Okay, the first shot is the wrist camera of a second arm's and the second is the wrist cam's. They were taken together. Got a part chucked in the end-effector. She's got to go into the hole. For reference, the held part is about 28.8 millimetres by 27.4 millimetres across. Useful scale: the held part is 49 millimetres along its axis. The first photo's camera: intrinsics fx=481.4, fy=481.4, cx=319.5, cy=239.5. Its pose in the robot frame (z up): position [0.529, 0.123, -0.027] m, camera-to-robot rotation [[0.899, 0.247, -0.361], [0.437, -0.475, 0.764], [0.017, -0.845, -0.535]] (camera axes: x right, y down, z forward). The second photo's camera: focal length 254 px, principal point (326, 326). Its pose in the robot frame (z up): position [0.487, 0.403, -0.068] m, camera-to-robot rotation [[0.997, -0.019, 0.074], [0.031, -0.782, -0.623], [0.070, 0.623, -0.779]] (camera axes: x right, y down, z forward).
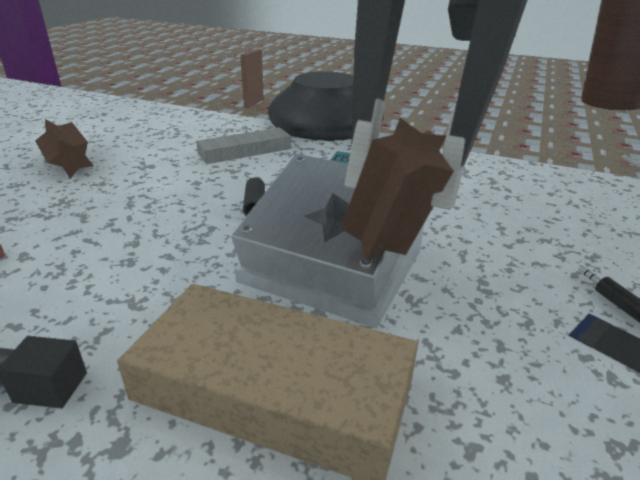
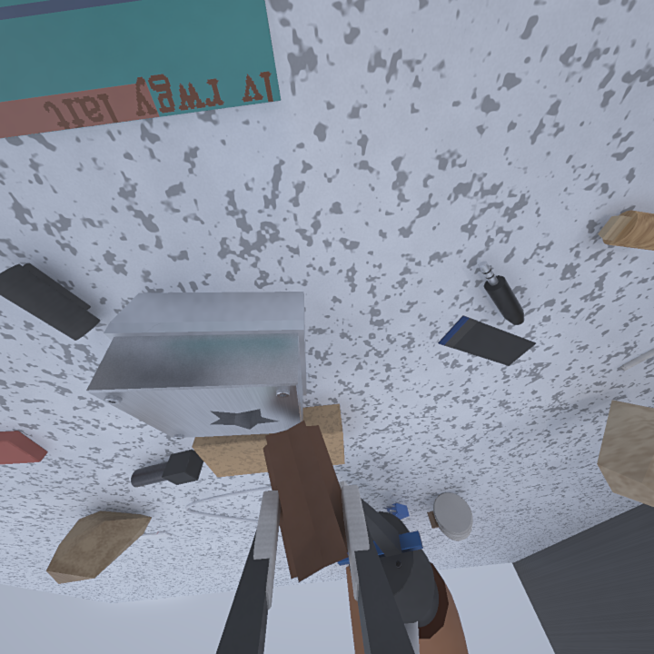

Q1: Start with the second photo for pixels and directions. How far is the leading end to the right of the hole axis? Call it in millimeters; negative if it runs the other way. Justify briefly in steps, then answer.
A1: Leading end at (289, 434), hole at (242, 419)
Gap along the axis ≈ 5.0 mm
Pushed straight in, it lands at (289, 423)
Its miss has a component of 47.7 px to the right
Scale that way ≈ 2.18 px/mm
Offset = 47.7 / 2.18 = 21.9 mm
=> 21.9

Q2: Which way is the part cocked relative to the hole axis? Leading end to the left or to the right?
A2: Left

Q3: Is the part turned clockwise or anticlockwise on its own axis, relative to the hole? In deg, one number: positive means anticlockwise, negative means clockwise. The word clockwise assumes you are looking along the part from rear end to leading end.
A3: 6

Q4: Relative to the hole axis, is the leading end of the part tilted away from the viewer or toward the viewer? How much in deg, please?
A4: Away, 4 degrees

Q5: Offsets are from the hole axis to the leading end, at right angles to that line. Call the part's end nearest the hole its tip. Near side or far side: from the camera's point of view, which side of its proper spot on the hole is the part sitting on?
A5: Far side
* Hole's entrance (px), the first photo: (340, 216)
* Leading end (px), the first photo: (376, 234)
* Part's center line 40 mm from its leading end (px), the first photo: (407, 165)
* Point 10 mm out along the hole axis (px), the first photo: (338, 200)
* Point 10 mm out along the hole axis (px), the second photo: (239, 443)
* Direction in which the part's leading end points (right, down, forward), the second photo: [-0.36, -0.75, 0.55]
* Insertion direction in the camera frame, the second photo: [-0.06, -0.81, 0.58]
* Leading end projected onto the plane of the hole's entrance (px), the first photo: (376, 242)
